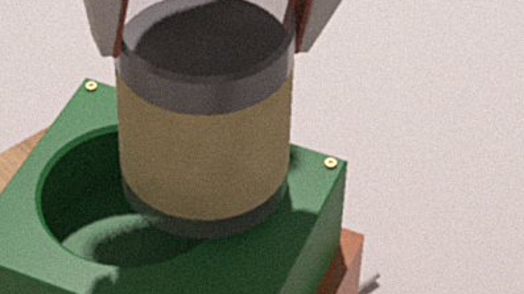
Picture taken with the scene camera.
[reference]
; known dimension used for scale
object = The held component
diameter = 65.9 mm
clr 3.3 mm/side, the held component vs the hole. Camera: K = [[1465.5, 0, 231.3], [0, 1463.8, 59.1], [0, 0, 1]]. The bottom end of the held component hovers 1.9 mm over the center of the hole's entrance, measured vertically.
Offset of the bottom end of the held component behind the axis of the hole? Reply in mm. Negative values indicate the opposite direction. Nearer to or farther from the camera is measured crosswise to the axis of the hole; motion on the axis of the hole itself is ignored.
4.4
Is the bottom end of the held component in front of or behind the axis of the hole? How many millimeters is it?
behind, 4.4 mm
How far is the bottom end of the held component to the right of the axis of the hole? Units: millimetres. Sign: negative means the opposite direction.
29.1
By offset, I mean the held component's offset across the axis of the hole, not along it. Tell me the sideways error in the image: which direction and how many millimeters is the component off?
Right, 29.1 mm
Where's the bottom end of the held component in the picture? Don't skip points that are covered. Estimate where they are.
[204, 177]
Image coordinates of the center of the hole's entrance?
[131, 191]
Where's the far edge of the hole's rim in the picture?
[131, 126]
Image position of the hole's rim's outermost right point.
[223, 188]
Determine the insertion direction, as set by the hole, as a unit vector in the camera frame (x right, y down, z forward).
[-0.01, 0.73, 0.68]
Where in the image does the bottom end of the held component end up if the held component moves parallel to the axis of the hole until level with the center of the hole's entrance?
[204, 180]
